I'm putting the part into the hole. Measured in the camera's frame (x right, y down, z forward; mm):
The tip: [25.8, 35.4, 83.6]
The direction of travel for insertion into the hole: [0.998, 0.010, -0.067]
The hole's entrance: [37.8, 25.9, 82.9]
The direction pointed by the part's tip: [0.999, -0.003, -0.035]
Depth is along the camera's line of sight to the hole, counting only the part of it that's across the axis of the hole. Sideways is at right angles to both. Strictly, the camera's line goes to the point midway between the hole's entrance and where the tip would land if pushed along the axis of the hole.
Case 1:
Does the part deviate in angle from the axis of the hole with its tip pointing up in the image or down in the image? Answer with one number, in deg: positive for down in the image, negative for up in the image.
-1
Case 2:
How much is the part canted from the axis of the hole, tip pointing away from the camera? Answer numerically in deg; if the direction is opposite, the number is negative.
+1
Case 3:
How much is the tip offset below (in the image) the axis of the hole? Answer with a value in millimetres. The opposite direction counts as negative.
+9
